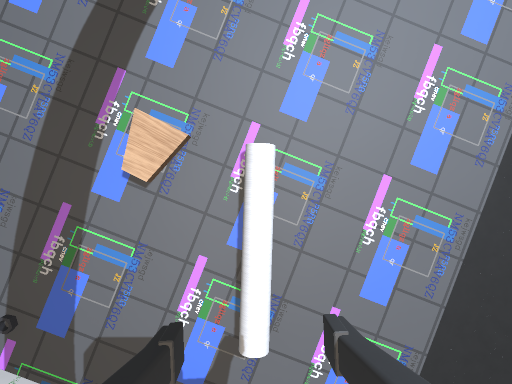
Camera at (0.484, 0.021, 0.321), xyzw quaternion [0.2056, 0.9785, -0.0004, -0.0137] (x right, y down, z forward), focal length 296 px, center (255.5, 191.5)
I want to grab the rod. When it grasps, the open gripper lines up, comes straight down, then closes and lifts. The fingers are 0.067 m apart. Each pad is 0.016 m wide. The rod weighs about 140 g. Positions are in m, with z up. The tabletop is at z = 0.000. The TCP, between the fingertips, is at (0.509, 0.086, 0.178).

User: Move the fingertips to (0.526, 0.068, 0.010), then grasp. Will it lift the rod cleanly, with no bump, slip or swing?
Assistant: No
